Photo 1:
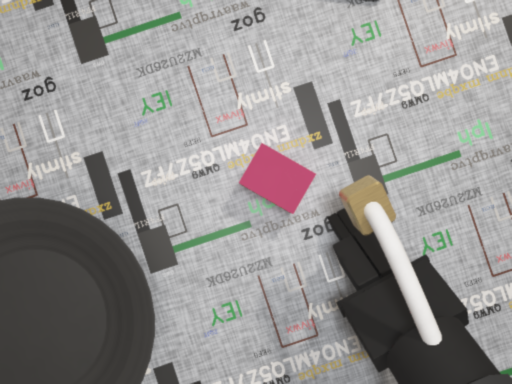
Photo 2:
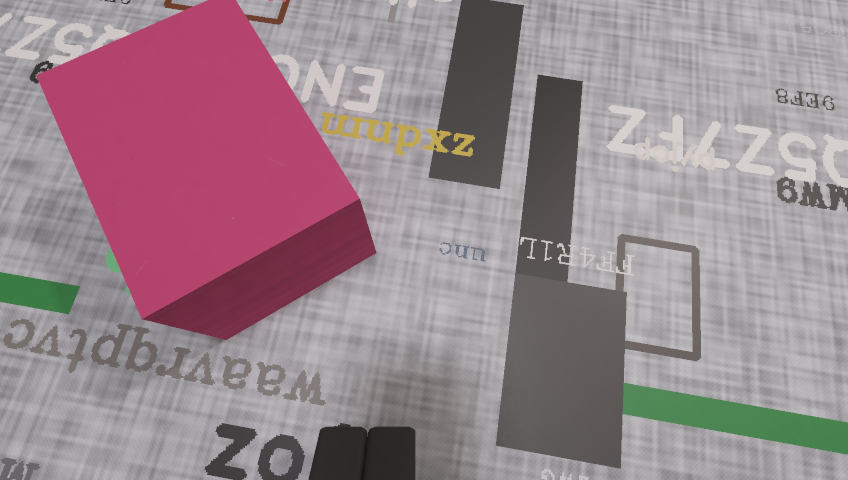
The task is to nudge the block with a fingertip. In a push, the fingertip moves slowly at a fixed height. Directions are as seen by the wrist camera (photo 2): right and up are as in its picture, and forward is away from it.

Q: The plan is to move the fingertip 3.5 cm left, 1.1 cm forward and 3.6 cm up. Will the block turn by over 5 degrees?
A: Yes.

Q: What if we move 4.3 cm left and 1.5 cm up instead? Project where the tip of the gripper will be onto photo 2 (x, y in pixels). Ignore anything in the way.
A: (165, 385)
